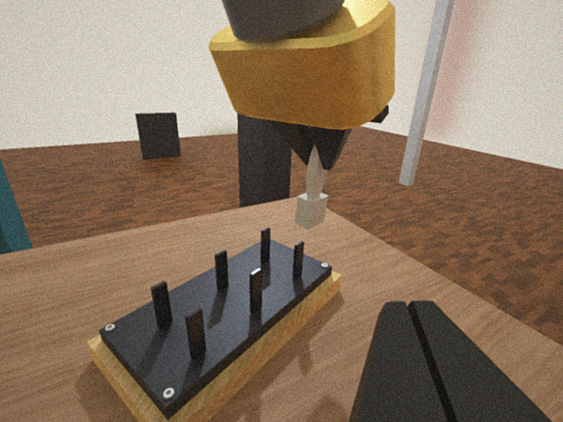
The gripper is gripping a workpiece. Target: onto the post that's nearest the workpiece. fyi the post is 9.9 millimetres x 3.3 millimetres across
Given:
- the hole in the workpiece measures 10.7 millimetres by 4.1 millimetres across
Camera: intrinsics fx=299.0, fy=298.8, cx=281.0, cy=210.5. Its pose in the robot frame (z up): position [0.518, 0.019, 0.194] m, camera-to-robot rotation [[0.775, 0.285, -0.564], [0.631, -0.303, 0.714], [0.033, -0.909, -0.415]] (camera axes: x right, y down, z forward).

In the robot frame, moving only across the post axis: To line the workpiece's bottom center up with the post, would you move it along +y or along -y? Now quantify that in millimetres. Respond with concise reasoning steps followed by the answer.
Move right ≈ -6.8 mm, along [0.84, 0.55, 0.00]
Move to the far side ≈ 2.7 mm, along [-0.55, 0.84, 0.00]
y: -6.8 × 0.55 + 2.7 × 0.84 = -1.5 mm
So: -y, 1.5 mm

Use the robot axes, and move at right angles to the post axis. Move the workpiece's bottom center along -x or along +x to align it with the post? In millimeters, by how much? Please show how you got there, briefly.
Move right ≈ -6.8 mm, along [0.84, 0.55, 0.00]
Move to the far side ≈ 2.7 mm, along [-0.55, 0.84, 0.00]
x: -6.8 × 0.84 + 2.7 × -0.55 = -7.2 mm
So: -x, 7.2 mm

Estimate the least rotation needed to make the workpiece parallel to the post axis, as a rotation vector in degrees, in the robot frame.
[0, -4, 0]

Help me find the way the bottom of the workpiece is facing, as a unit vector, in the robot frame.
[-0.07, 0.00, -1.00]

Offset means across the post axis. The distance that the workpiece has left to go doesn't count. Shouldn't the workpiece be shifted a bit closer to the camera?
No

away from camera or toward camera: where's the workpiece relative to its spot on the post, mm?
toward camera, 2.7 mm

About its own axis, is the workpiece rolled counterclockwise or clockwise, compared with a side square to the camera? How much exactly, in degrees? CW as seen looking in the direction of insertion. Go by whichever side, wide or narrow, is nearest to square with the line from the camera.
clockwise, 33°

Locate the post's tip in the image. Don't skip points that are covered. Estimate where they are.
[299, 243]

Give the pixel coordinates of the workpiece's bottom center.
[309, 222]

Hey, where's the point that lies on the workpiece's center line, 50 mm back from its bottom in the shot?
[318, 162]

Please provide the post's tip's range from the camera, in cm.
25.3 cm

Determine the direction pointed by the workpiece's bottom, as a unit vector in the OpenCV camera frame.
[-0.09, 0.89, 0.45]

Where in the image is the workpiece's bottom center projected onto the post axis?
[300, 220]

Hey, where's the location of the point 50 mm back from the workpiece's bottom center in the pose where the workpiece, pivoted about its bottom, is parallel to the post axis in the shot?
[314, 161]

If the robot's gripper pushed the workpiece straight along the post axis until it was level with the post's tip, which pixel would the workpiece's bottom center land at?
[307, 245]
